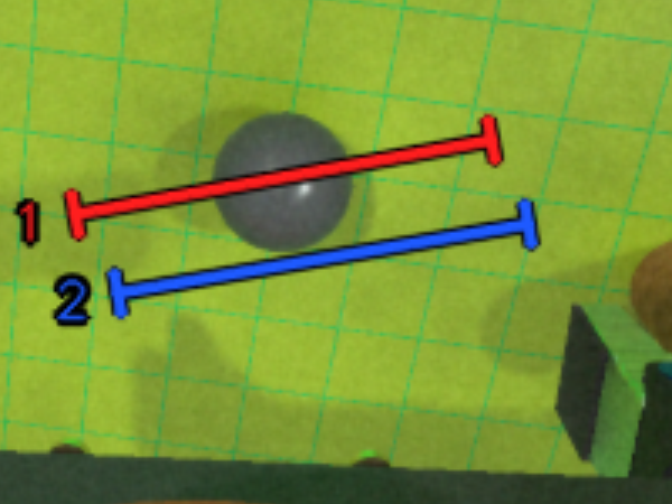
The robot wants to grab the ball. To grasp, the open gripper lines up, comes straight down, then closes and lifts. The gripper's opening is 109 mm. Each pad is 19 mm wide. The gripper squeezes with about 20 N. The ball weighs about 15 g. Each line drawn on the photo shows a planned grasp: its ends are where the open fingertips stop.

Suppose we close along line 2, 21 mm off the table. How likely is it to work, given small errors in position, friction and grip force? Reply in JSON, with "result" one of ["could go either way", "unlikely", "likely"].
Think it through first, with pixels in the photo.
Open fingertips: (117, 293) and (528, 224)
Way in: clear.
The fingers overlap it by 10 mm from their tips.
They meet a corner or a slope.
That's too steep for friction to hold.
Answer: {"result": "unlikely"}
